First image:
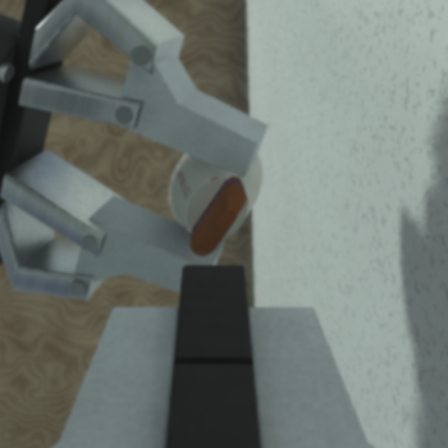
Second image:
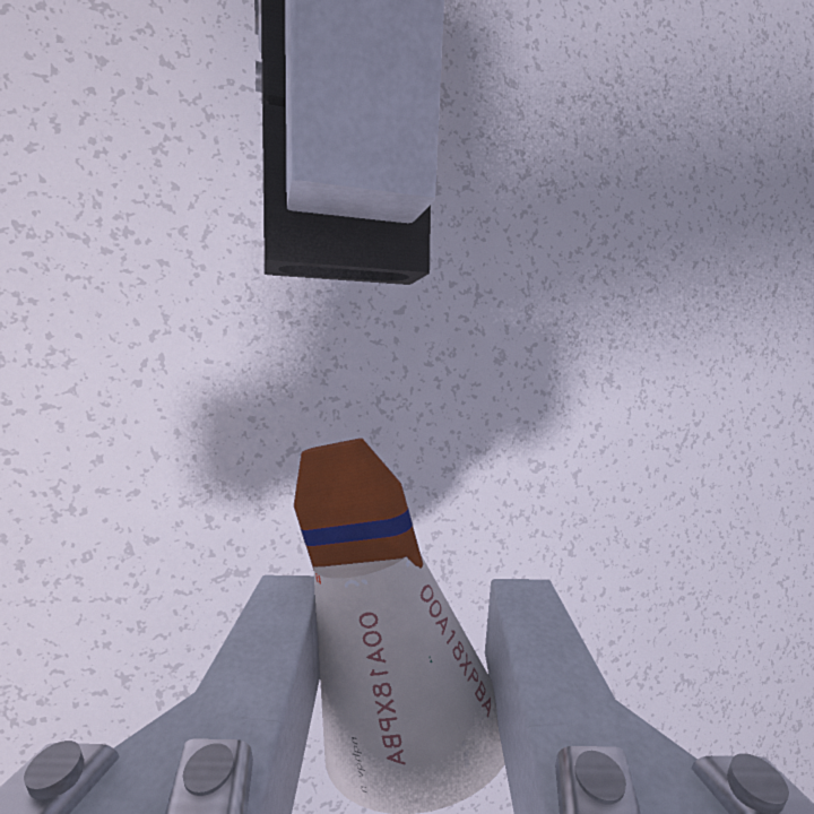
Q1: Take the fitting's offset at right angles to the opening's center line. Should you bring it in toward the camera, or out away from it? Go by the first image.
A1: Out away from it
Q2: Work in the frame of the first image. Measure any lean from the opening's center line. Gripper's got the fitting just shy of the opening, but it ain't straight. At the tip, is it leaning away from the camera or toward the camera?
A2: Toward
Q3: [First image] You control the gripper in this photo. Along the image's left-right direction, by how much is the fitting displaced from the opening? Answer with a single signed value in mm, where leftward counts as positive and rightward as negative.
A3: -1.2 mm
